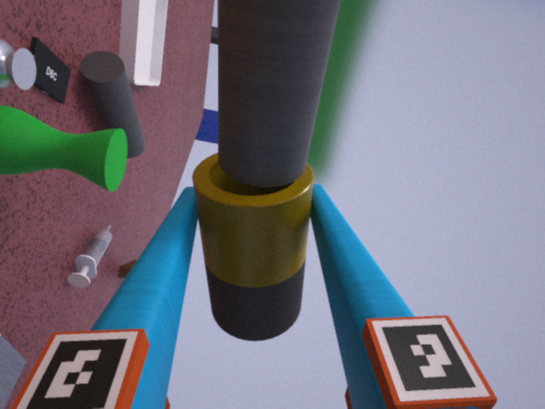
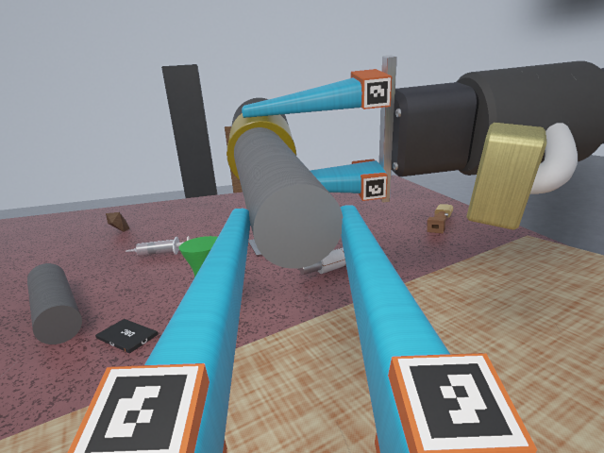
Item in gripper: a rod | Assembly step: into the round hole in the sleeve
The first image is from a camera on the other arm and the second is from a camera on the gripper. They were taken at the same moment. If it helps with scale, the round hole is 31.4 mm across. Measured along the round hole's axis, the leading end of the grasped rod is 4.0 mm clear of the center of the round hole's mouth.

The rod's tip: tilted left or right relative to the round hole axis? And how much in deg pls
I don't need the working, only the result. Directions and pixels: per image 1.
5° left

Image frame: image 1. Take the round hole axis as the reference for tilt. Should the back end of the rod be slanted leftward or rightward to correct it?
It should be slanted leftward.

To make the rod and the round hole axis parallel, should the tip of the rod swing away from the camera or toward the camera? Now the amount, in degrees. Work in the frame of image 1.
7° toward

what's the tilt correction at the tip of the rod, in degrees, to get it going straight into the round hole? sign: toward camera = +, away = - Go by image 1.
+7°

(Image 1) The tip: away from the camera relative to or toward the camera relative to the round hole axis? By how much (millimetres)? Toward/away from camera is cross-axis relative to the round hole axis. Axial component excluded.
1 mm away
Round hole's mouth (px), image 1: (253, 171)
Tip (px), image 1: (262, 159)
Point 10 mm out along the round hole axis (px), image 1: (252, 145)
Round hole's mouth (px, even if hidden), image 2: (262, 156)
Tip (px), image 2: (259, 153)
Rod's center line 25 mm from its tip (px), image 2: (265, 164)
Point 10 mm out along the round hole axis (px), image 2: (262, 162)
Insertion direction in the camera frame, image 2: [-0.12, -0.50, 0.86]
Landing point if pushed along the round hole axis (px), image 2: (259, 151)
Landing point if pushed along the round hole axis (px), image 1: (262, 169)

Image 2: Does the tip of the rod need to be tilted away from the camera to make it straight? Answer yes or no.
no
